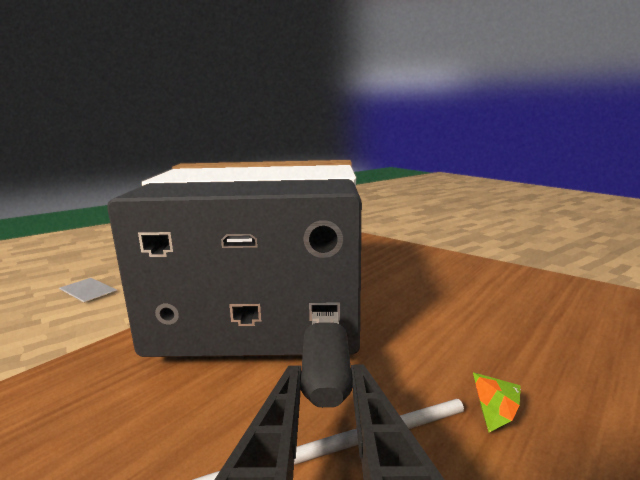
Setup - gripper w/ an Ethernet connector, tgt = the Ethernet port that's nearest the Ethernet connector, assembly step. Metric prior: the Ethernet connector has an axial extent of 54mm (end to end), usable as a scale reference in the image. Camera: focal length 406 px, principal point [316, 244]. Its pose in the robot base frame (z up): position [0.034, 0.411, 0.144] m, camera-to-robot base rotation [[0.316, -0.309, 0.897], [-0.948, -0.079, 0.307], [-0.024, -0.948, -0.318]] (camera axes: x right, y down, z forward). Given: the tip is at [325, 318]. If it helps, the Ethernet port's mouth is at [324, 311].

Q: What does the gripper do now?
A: It's lined up and straight, so push it straight in.
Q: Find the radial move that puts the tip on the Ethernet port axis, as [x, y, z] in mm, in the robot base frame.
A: [-0.1, 0.2, 0.0]
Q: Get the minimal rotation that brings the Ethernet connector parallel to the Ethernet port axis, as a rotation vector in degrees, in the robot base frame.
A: [0, 0, 0]
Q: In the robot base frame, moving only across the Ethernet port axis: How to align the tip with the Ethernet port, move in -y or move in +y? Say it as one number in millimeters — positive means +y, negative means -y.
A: 0.2
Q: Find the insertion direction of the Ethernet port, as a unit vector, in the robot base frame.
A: [0.95, 0.30, 0.00]
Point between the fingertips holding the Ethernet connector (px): [326, 371]
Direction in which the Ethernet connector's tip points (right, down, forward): [0.01, -0.32, 0.95]
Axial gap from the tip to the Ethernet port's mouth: 6.2 mm
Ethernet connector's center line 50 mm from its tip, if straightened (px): [326, 390]
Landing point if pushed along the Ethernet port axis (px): [325, 311]
